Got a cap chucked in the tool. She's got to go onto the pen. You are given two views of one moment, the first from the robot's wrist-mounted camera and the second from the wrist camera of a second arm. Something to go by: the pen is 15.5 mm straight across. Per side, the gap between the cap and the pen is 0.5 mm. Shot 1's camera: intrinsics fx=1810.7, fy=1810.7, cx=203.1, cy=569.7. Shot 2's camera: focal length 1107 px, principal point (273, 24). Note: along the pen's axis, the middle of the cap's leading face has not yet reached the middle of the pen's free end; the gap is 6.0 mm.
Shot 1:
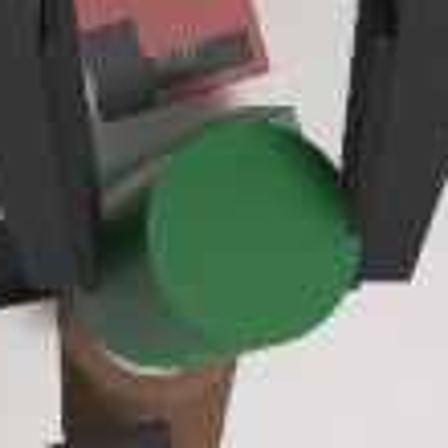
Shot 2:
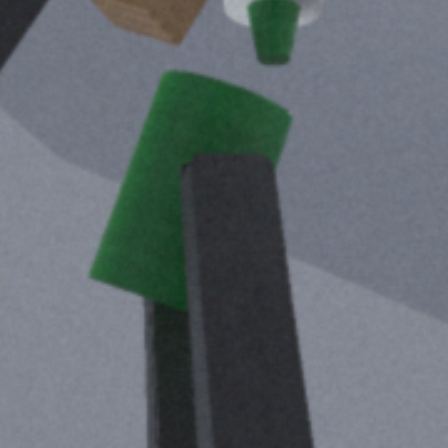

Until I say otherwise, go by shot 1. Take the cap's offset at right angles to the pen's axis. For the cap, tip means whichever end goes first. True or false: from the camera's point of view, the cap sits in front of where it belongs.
True
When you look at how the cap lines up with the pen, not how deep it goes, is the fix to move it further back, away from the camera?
Yes
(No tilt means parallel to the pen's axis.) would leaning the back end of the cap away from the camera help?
yes
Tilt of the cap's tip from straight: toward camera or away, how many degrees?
Away, 14.4°
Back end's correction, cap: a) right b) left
b
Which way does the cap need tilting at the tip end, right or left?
Right
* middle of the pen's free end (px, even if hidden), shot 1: (158, 238)
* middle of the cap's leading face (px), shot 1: (162, 274)
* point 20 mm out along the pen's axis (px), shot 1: (166, 149)
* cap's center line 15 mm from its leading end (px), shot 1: (207, 255)
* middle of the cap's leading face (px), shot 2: (228, 95)
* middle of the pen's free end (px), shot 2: (273, 59)
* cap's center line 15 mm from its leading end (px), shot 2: (191, 201)
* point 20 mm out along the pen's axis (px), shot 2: (273, 199)
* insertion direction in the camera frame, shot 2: [0.00, -0.91, 0.42]
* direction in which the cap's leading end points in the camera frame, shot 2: [0.32, -0.91, 0.25]
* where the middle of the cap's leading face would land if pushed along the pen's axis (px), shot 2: (228, 55)
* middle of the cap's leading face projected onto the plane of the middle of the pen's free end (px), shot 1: (160, 297)
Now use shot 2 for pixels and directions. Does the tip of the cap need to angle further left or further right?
Further left
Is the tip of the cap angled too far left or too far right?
Too far right
